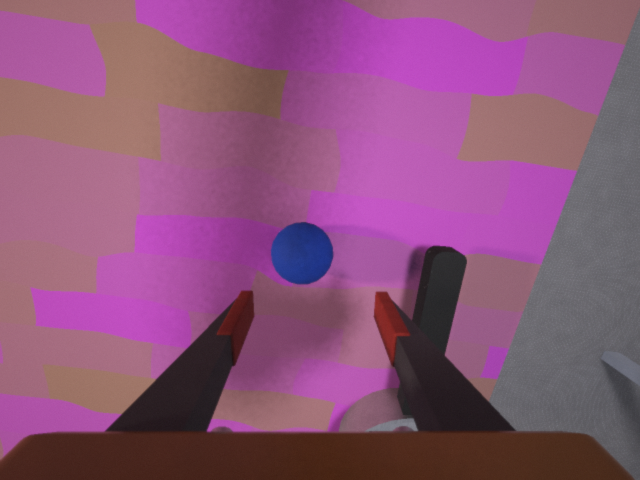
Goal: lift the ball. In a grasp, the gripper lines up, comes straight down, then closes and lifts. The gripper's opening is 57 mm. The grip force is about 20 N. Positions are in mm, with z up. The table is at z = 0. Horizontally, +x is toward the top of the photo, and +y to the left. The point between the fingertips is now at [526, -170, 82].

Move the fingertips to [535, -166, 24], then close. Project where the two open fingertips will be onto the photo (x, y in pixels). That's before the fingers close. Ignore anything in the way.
[265, 248] and [351, 249]

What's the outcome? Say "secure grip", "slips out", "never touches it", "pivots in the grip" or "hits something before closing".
secure grip

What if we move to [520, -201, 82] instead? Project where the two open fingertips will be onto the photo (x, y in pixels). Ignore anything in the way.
[320, 314] and [439, 314]

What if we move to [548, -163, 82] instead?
[236, 259] and [362, 260]
